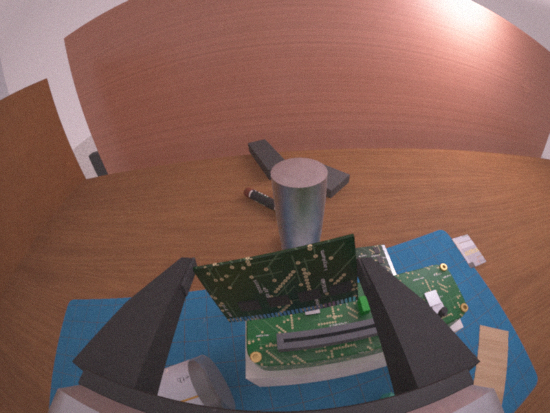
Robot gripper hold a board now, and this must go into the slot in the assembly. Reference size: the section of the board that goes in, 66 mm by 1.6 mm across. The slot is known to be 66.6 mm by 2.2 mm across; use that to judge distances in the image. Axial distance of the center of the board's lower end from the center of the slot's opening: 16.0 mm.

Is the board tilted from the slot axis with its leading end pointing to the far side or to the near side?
near side
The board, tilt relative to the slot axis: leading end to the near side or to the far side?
near side
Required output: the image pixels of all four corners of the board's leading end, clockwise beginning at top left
(232, 319), (355, 298), (355, 300), (231, 322)
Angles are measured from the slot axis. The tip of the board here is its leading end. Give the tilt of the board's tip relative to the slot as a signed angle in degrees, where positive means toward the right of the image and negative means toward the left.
+14°
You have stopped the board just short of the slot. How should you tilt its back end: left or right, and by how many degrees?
Right, 14°
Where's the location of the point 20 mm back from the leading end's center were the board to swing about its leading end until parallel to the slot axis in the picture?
(290, 295)
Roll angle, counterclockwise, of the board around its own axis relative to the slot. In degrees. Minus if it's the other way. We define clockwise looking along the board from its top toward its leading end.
-2
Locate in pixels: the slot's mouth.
(345, 332)
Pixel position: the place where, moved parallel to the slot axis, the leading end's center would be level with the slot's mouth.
(292, 324)
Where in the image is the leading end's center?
(291, 313)
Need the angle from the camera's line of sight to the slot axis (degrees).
21
